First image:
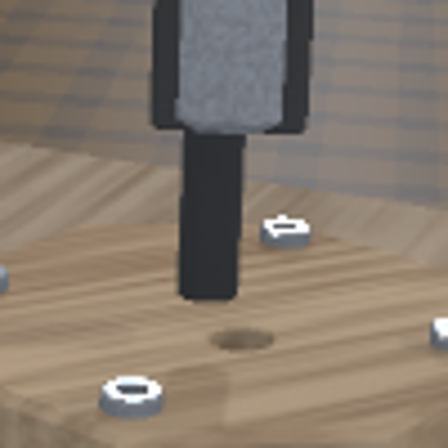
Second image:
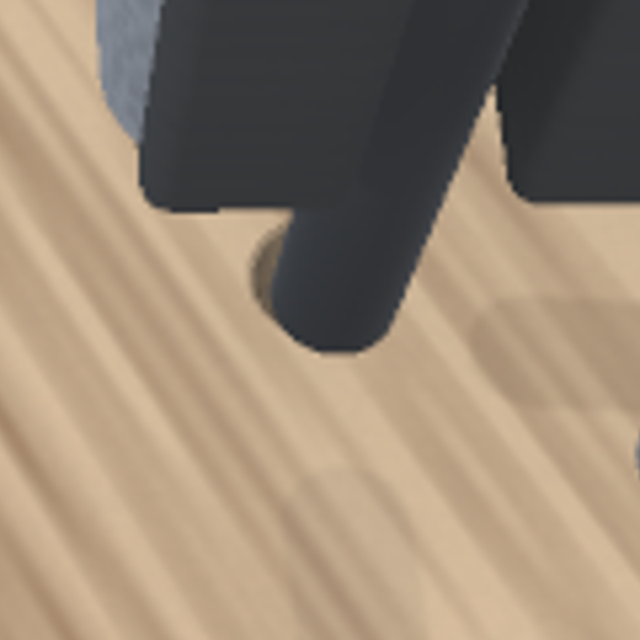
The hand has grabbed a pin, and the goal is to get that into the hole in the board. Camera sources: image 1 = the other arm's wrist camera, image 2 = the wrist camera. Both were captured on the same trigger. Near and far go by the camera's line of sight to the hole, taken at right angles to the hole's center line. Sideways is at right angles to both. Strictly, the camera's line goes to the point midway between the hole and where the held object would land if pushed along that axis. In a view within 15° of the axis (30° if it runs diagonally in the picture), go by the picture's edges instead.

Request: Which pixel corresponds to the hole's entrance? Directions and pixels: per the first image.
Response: (239, 338)
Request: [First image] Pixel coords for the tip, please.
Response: (207, 292)
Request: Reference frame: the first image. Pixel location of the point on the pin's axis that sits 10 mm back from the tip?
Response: (211, 210)
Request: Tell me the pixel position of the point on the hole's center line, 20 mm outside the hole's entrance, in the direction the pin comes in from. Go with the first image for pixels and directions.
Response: (247, 174)
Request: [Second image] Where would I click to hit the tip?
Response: (333, 297)
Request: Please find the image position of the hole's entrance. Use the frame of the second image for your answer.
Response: (317, 278)
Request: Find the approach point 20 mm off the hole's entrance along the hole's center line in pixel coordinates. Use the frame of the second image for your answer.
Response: (377, 99)
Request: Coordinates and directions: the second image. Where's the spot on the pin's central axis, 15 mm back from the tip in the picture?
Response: (381, 163)
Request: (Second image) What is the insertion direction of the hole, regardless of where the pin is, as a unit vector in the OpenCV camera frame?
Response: [-0.01, 0.44, 0.90]
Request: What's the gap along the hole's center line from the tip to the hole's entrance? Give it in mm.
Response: 5.5 mm
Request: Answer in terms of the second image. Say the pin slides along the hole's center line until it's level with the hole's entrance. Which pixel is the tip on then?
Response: (318, 340)
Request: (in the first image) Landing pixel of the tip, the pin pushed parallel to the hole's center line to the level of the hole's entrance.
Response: (205, 336)
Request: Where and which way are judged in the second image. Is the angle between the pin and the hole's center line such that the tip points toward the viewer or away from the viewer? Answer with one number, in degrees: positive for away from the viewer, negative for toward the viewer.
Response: 0
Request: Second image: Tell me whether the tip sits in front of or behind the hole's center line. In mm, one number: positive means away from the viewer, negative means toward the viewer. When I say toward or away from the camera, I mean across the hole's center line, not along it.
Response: -3.8
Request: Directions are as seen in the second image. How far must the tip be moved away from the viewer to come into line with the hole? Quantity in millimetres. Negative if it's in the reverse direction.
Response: 3.8
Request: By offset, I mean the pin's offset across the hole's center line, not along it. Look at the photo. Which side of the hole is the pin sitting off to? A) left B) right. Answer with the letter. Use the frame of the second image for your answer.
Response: B
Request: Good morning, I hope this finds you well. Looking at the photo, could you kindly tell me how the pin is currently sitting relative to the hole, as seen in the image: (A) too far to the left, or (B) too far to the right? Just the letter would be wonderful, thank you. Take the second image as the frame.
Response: B
